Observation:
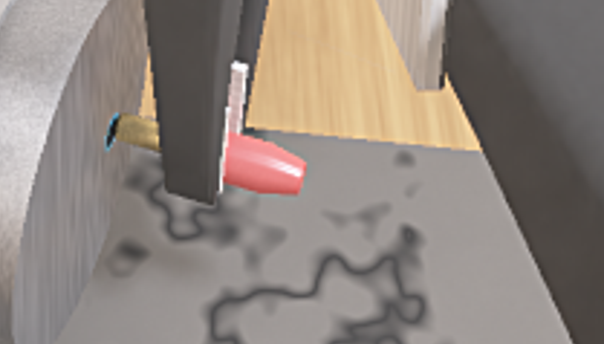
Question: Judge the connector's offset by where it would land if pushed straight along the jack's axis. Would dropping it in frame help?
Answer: Yes
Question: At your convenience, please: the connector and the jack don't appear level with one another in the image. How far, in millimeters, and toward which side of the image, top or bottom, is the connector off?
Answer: Toward the top, 1.5 mm
